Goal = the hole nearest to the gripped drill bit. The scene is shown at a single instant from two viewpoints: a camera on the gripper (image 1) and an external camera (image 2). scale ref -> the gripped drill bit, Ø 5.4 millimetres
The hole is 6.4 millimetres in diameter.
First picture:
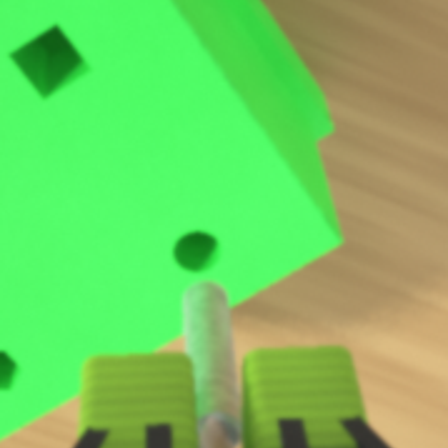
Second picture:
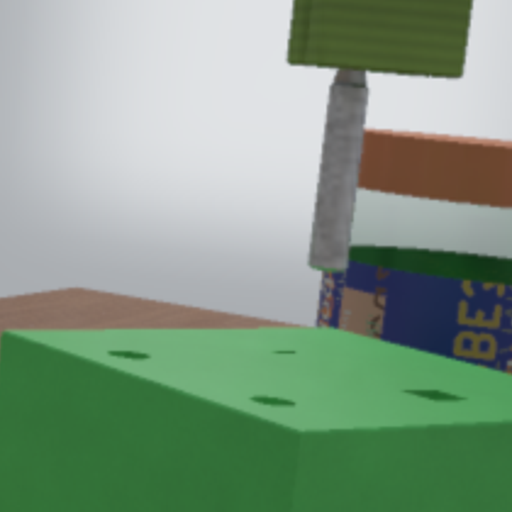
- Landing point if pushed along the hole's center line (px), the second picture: [309, 405]
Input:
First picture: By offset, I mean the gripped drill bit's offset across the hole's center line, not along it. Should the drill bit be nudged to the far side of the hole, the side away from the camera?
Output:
Yes
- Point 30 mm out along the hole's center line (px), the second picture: [298, 189]
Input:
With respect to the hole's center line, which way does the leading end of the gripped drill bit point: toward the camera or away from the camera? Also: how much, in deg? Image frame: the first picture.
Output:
0°
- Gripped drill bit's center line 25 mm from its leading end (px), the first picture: [216, 431]
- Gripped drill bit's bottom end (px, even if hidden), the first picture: [205, 297]
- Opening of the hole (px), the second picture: [272, 401]
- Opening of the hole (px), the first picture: [197, 251]
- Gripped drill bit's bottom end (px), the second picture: [326, 269]
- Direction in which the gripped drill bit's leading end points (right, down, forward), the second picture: [-0.09, 0.99, 0.14]
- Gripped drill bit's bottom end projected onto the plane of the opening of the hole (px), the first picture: [198, 217]
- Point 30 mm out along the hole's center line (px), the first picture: [207, 388]
